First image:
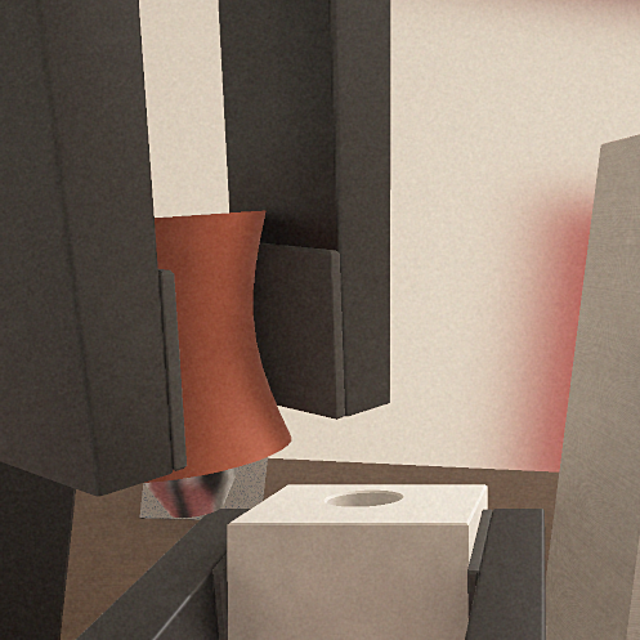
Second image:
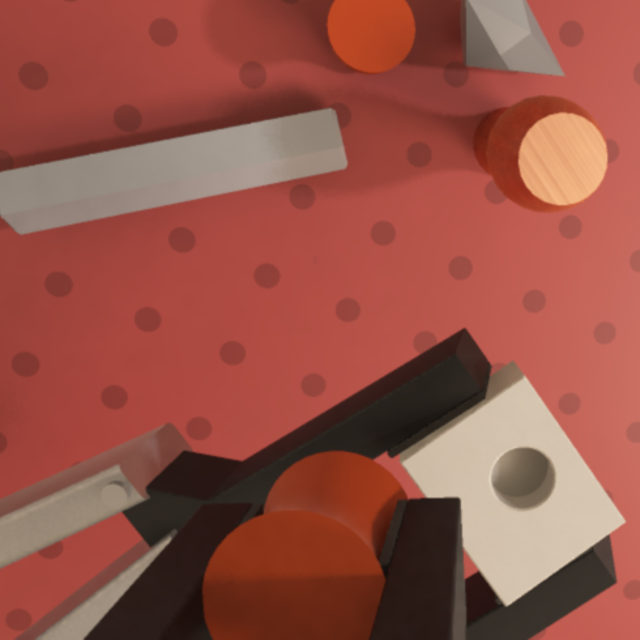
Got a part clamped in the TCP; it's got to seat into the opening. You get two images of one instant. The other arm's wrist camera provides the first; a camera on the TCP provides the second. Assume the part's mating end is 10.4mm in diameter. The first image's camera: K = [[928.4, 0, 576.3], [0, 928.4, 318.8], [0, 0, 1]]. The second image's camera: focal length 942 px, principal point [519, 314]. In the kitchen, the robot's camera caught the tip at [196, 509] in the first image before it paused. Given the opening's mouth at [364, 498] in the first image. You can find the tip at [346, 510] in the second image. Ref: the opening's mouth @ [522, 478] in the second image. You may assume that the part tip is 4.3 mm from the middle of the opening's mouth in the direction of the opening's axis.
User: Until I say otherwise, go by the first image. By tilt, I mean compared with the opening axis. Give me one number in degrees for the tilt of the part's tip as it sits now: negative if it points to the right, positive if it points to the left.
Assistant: -6°
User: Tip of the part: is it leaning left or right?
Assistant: Right.
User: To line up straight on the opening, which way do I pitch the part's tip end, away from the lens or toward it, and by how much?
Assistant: Toward the lens, 5°
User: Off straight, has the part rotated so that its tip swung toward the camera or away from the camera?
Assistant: Away from the camera
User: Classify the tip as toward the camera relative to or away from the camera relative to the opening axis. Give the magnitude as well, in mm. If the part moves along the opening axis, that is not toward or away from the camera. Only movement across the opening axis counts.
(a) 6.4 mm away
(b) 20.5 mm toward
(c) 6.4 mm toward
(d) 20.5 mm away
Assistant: b
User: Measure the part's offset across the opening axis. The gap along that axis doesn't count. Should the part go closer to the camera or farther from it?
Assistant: Farther
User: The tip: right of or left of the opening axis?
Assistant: left
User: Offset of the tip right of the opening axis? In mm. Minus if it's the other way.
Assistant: -21.0
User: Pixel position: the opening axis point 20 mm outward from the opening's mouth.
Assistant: [363, 362]
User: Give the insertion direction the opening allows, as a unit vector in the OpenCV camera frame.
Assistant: [0.00, 1.00, 0.02]
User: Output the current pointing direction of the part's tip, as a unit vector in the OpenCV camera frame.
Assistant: [0.07, 0.99, 0.13]
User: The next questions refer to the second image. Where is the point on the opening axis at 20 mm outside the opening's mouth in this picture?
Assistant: [540, 517]
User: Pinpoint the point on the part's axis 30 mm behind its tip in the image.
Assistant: [303, 585]
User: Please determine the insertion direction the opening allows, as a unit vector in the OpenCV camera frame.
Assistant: [-0.13, -0.11, 0.99]
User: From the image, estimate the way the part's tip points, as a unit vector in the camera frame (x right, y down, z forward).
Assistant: [0.00, -0.12, 0.99]
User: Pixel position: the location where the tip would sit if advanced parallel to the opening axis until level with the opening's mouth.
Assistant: [348, 501]
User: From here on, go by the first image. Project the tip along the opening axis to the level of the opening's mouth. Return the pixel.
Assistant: [197, 545]
